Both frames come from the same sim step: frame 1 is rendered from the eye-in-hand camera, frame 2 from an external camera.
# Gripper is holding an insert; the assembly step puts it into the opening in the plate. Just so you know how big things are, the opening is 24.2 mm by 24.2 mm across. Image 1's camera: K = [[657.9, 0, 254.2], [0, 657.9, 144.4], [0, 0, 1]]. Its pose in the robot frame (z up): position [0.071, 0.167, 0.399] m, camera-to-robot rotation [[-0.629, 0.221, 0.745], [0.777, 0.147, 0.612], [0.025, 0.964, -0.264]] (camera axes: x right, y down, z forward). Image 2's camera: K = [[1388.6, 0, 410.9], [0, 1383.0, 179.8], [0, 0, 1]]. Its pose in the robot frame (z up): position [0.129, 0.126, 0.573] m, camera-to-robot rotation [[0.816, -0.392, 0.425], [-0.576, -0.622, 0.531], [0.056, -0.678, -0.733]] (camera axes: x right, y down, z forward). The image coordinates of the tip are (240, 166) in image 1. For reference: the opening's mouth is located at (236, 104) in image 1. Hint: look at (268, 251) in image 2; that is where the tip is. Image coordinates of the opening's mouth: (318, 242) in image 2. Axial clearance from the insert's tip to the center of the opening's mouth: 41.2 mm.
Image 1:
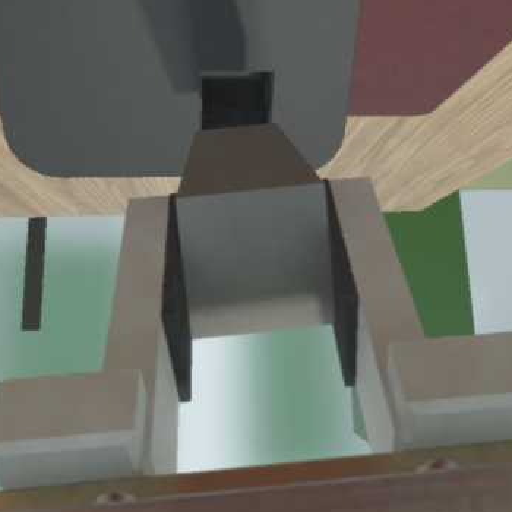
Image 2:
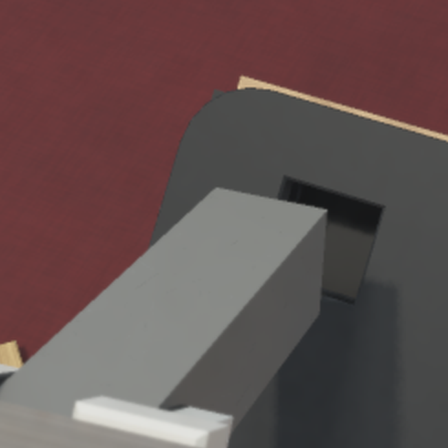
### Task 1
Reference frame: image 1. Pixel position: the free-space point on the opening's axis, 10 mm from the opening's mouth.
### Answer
(237, 118)

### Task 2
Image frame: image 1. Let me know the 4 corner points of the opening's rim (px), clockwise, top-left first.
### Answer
(200, 72), (272, 72), (269, 133), (201, 133)

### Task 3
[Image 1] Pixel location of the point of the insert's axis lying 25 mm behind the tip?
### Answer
(243, 183)

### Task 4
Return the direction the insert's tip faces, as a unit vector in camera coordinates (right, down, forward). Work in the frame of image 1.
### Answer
[-0.05, -0.14, 0.99]

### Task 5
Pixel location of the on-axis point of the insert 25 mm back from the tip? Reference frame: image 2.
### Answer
(220, 304)

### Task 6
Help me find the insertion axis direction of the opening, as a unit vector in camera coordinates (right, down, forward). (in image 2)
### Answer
[0.18, 0.05, 0.98]

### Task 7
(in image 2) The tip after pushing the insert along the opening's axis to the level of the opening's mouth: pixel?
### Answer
(318, 251)

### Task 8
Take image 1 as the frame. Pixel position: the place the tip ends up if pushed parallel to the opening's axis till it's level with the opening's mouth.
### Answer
(234, 99)

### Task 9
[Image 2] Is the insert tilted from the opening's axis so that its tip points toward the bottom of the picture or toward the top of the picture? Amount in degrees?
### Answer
24° up

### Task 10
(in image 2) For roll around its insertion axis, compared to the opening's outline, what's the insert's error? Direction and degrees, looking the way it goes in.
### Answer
Counterclockwise 6°

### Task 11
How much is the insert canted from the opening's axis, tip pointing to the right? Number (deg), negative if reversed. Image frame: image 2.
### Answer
6

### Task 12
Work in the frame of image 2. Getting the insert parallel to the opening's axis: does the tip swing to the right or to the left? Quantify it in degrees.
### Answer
6° left

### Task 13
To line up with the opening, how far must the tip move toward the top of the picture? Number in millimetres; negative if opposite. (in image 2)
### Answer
2.0

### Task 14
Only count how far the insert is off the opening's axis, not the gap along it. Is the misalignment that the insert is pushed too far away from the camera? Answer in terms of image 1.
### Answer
No

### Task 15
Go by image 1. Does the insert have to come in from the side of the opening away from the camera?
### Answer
No
